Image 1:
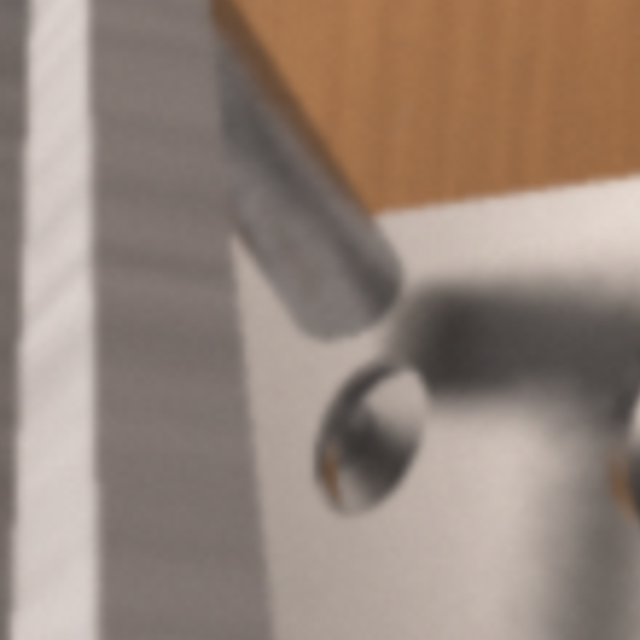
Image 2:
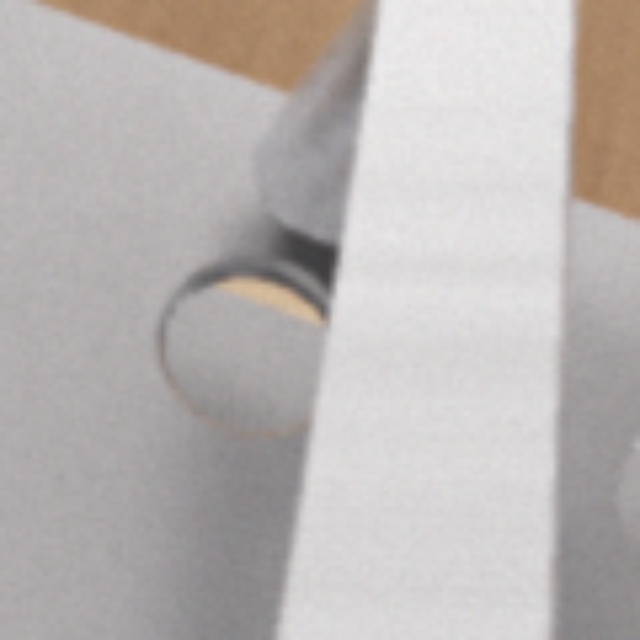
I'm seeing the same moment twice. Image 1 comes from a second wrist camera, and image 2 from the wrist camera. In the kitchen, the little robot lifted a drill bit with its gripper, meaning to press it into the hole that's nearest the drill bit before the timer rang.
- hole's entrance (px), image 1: [369, 433]
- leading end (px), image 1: [352, 299]
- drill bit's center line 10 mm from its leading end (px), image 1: [275, 182]
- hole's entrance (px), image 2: [255, 344]
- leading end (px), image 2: [309, 192]
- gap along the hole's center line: 3.5 mm
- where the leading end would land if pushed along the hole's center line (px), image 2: [294, 230]
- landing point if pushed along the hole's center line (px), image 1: [394, 325]
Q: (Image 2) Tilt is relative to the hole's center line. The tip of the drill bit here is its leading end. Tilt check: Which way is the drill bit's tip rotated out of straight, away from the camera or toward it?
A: The tip is rotated 17° toward the camera.
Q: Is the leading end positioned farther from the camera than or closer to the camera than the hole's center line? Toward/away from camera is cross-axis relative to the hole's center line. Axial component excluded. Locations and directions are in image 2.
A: farther
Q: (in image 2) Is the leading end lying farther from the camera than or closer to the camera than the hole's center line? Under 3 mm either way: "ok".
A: farther
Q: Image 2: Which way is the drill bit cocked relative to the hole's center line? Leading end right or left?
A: left
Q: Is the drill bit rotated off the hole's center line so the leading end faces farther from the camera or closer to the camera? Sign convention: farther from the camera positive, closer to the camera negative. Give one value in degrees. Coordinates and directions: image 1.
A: 8
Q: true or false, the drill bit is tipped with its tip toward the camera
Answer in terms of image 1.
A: false
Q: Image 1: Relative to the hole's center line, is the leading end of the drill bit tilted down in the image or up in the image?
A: down
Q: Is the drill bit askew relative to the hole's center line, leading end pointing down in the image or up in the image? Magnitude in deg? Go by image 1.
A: 20° down
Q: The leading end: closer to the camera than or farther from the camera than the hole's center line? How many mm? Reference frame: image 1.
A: 2.5 mm farther
